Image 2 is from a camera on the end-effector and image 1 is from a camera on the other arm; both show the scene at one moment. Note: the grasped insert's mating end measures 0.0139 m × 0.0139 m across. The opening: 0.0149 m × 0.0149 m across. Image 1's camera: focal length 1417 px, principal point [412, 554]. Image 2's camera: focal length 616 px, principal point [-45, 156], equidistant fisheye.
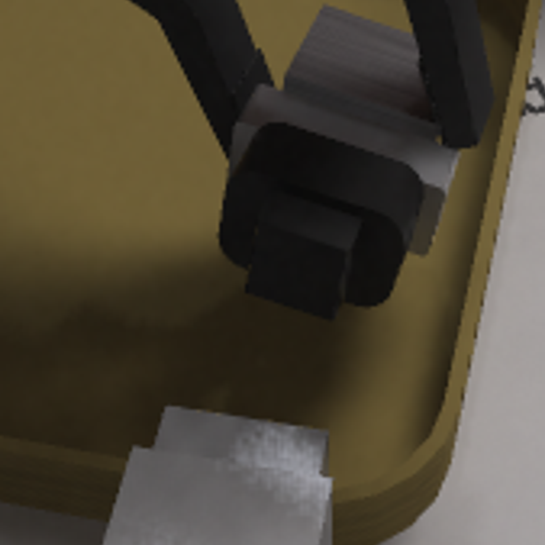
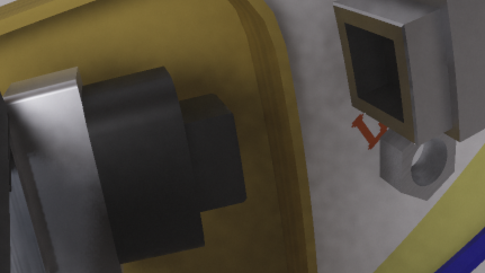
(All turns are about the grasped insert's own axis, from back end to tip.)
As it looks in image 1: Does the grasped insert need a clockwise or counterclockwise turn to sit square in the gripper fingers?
counterclockwise
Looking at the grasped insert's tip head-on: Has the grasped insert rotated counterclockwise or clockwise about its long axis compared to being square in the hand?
clockwise
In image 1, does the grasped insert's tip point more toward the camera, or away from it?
toward
